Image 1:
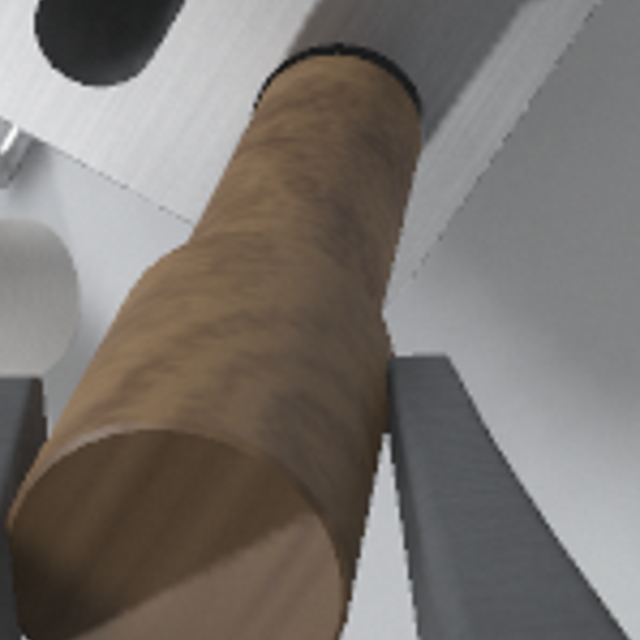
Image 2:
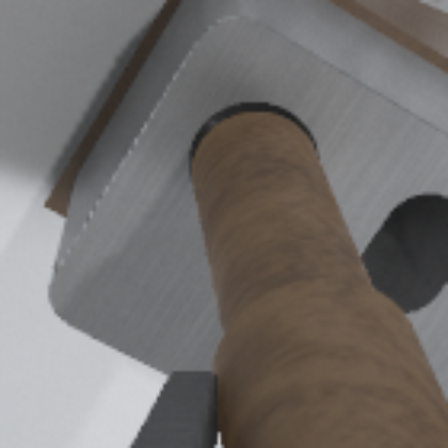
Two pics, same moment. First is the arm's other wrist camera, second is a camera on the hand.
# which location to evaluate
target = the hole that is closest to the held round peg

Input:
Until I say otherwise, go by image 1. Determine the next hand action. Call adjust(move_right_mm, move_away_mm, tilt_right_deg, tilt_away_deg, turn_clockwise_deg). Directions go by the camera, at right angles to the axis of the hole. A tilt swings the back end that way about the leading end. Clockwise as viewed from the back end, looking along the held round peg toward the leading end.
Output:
adjust(0.0, 0.0, 5, 1, 0)

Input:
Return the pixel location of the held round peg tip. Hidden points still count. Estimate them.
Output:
[337, 133]

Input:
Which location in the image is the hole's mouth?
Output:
[338, 127]

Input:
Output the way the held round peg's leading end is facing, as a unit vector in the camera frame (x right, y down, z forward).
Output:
[0.17, -0.35, 0.92]

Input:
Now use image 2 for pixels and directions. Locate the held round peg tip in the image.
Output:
[254, 169]

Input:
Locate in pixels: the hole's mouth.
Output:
[254, 164]

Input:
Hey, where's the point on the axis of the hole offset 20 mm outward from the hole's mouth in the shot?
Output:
[257, 213]

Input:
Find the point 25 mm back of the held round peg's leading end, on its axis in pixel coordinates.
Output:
[275, 236]

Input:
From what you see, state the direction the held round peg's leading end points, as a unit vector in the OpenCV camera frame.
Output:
[-0.17, -0.43, 0.89]

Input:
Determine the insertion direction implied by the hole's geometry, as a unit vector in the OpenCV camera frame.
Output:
[-0.08, -0.41, 0.91]

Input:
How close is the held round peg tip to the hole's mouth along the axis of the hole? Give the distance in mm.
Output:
2 mm

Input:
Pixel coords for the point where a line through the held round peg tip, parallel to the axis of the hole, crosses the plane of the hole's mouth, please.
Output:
[254, 164]

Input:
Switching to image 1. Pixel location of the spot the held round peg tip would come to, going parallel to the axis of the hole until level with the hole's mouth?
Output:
[337, 127]

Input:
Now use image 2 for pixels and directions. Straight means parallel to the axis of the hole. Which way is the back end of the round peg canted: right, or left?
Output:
It's canted right.
